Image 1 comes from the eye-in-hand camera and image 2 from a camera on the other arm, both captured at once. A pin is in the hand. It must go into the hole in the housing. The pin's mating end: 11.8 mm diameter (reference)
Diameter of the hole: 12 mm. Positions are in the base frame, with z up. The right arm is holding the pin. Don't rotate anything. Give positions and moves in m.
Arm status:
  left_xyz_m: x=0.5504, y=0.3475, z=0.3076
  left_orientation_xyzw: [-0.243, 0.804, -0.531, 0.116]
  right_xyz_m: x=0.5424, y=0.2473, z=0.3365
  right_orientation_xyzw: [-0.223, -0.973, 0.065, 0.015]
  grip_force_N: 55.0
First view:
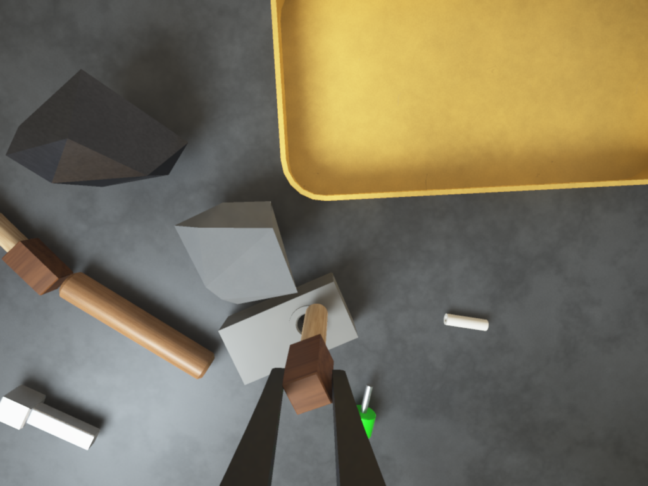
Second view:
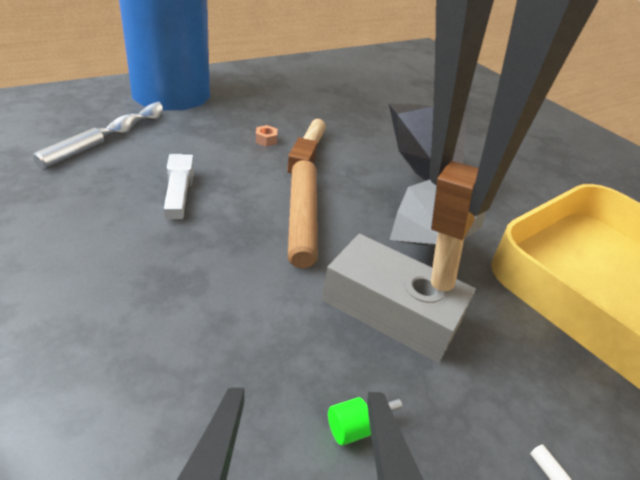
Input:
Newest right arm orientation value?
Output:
[-0.223, -0.973, 0.065, 0.015]
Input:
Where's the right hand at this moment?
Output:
x=0.5424, y=0.2473, z=0.3365
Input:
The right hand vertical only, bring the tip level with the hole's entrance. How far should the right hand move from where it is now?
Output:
x=0.0000, y=0.0000, z=-0.0019
